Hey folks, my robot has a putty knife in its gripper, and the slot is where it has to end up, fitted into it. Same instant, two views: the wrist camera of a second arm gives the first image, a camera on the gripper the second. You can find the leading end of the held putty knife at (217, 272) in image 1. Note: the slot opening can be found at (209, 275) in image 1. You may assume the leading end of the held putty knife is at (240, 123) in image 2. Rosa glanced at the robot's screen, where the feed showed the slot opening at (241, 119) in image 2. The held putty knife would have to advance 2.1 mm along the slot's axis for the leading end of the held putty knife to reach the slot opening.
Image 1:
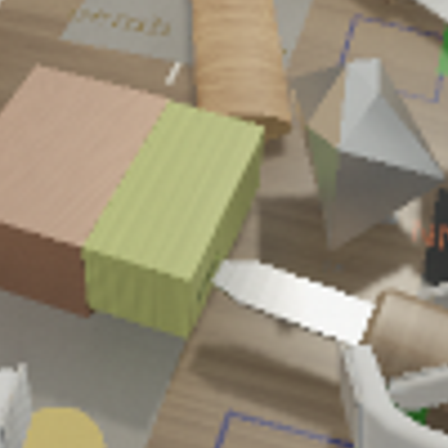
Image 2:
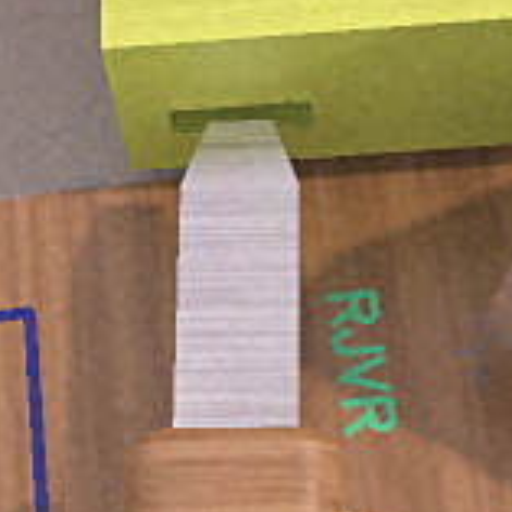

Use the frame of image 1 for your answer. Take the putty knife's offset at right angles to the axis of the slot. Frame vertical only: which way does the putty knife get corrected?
Toward the bottom
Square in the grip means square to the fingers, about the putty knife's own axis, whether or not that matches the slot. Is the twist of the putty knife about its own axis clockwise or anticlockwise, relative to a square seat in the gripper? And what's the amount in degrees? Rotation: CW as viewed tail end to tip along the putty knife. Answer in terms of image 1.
0 degrees
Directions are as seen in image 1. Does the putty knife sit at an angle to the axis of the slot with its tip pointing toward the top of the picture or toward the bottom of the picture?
up
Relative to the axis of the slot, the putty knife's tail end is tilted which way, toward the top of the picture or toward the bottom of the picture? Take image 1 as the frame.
down
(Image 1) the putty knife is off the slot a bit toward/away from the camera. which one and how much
toward, 2.0 mm
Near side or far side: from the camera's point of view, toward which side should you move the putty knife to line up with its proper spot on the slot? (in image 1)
Far side
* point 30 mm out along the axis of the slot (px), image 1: (331, 314)
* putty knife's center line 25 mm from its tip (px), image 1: (318, 309)
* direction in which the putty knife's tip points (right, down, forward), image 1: [-0.91, -0.35, 0.22]
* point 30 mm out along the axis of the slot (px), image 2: (253, 371)
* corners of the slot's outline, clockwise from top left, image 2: (168, 111), (313, 100), (313, 127), (173, 137)
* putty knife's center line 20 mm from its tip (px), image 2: (238, 292)
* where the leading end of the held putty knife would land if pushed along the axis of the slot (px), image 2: (239, 106)
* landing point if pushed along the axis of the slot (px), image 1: (209, 269)
